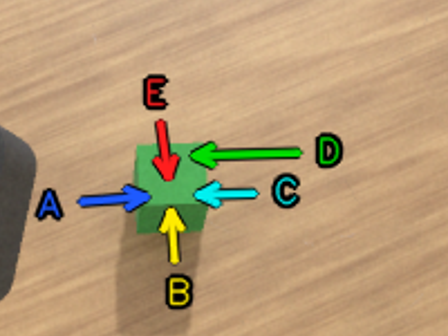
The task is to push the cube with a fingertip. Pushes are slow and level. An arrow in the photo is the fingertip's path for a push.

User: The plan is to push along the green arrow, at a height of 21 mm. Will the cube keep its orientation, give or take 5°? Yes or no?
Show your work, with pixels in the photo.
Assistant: The push goes from [297, 152] to [194, 155].
In the photo, it goes mostly left.
The center of mass is at [169, 188]. Projected to the push's height, it's at [171, 179].
The push's line passes above the center of mass.
Pushing left, above the center of mass, turns it counterclockwise.
Answer: No
